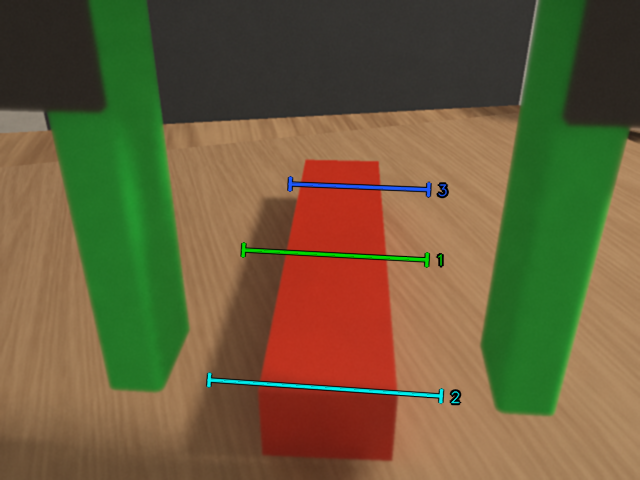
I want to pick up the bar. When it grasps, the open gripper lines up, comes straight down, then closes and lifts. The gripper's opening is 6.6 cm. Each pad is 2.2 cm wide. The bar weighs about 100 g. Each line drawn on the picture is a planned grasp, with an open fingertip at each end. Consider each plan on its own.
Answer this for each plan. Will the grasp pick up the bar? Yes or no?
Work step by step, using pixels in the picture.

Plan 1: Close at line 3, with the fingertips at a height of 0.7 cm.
Open fingertips: (290, 183) and (428, 189)
Way in: clear.
The fingers overlap it by 1.5 cm from their tips.
Width at the pads: 3.3 cm
Once gripped, the pads press on it head-on.
Weight: about 100 g
Center of mass: (336, 267), 7.4 cm horizontally from the middle of where it's gripped
The pads can hold that.
Answer: Yes

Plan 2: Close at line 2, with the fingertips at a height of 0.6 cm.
Open fingertips: (209, 379) and (441, 396)
Way in: clear.
The fingers overlap it by 1.6 cm from their tips.
Width at the pads: 3.3 cm
Once gripped, the pads press on it head-on.
Weight: about 100 g
Center of mass: (336, 267), 5.6 cm horizontally from the middle of where it's gripped
The pads can hold that.
Answer: Yes
